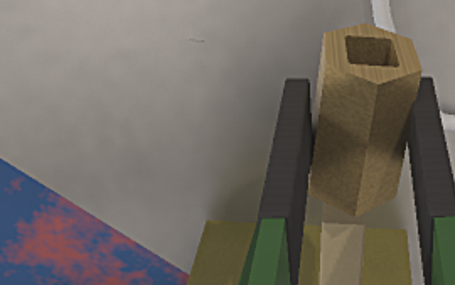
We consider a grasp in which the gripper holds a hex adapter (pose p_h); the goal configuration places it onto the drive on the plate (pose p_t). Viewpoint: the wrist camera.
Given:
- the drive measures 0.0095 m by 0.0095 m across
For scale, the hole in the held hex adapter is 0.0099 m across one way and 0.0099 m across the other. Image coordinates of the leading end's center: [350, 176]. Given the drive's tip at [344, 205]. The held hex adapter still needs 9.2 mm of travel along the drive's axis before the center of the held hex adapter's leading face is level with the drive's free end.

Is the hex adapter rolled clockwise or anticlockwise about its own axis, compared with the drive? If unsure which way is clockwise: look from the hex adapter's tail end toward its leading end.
Anticlockwise
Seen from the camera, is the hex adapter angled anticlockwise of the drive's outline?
Yes
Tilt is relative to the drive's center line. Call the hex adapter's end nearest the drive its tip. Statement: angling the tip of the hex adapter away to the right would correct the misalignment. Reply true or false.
true
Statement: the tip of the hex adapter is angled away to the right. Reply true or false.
false
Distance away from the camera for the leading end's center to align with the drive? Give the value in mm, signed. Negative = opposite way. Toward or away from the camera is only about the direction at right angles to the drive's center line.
1.0
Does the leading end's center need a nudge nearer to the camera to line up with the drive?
No
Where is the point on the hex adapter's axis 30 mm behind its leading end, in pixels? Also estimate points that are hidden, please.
[370, 57]
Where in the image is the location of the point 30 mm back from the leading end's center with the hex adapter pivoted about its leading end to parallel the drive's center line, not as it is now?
[357, 56]
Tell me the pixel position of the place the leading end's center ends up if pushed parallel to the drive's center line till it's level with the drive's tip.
[348, 209]
